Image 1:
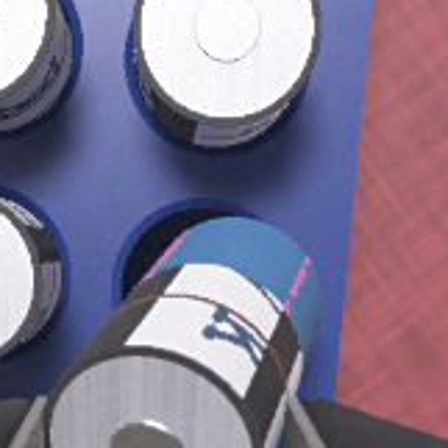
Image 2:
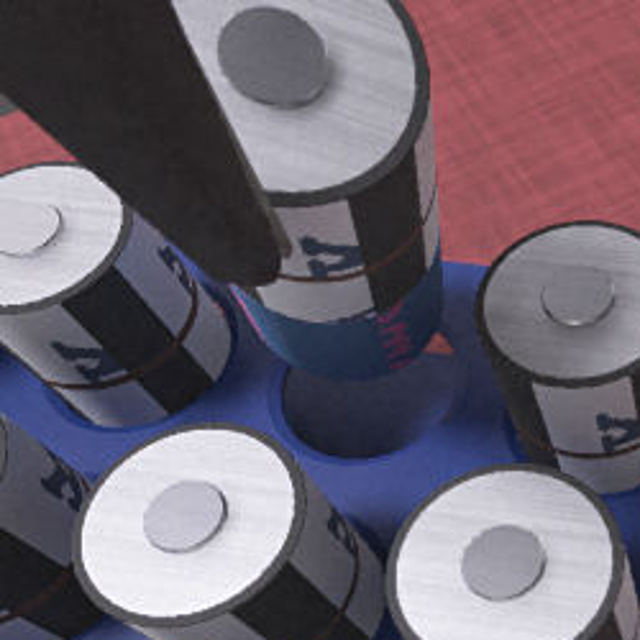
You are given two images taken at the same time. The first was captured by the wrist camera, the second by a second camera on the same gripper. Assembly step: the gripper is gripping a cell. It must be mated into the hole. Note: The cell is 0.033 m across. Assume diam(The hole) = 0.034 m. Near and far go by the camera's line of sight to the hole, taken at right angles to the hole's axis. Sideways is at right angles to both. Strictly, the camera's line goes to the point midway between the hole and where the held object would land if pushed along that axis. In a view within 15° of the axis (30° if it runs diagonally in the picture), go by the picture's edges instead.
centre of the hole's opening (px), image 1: (201, 290)
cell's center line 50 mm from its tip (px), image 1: (169, 418)
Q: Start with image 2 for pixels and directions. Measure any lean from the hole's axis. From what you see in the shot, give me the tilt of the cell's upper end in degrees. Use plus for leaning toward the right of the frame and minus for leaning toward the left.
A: 5°
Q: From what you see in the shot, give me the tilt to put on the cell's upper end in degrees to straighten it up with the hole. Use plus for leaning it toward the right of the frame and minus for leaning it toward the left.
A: -5°
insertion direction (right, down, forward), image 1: [0.00, -0.16, 0.99]
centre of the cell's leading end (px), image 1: (236, 300)
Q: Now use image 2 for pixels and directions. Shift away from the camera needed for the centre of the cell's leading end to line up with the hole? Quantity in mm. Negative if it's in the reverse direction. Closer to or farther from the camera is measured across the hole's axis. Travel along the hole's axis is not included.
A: -4
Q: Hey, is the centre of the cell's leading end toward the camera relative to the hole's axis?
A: no
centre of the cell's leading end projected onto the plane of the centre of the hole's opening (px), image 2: (381, 353)
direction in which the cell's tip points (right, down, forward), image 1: [0.26, -0.45, 0.85]
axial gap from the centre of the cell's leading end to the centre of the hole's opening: 17 mm
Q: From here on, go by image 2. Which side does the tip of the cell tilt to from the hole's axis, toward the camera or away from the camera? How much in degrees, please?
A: away, 23°
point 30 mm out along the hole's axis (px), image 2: (296, 264)
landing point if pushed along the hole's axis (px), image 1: (231, 296)
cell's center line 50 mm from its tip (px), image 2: (293, 120)
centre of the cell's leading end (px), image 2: (345, 289)
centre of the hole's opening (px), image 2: (367, 379)
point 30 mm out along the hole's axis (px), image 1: (207, 296)
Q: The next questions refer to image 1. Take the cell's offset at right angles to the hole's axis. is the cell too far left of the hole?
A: no
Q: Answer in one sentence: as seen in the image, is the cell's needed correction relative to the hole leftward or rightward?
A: Its needed correction is leftward.
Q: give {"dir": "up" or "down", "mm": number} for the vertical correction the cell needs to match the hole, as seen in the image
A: {"dir": "up", "mm": 1}
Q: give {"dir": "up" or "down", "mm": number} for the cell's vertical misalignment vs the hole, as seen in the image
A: {"dir": "down", "mm": 1}
